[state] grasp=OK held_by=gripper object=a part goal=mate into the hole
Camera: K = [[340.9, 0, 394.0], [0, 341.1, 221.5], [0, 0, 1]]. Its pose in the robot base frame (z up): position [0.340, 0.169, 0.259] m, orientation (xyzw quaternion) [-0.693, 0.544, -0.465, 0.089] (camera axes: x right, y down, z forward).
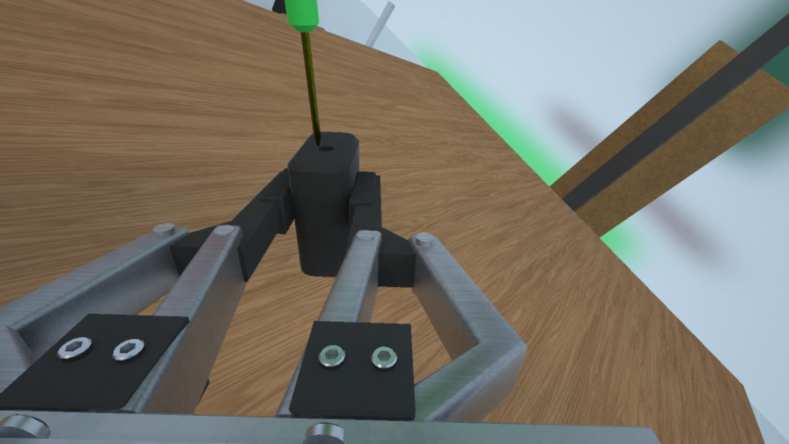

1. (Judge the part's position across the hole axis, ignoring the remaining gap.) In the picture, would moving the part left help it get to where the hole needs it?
No

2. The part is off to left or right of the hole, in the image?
Left

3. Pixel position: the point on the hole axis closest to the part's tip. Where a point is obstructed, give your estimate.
(326, 148)

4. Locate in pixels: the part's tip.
(318, 147)

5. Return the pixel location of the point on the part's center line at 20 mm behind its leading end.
(311, 89)

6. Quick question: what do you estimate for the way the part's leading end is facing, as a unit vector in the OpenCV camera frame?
[-0.04, 0.76, 0.65]

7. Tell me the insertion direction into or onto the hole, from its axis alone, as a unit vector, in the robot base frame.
[-0.19, -0.50, -0.85]

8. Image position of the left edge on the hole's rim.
(318, 148)

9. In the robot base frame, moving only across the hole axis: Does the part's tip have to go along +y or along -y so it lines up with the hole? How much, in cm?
0.24 cm -y

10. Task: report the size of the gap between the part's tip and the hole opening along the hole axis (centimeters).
0.02

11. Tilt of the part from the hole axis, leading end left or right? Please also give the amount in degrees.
2° right

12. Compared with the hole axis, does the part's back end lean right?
no

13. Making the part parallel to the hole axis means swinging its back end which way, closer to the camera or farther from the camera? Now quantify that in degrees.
9° farther

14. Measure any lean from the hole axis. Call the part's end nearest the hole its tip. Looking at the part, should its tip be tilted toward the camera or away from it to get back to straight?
toward

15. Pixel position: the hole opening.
(326, 148)

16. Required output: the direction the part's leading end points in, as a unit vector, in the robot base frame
[-0.03, -0.52, -0.86]

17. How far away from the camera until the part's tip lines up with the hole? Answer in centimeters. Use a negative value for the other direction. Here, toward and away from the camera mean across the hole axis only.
-0.12

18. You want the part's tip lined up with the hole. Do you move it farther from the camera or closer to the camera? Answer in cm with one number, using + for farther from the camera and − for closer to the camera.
-0.12
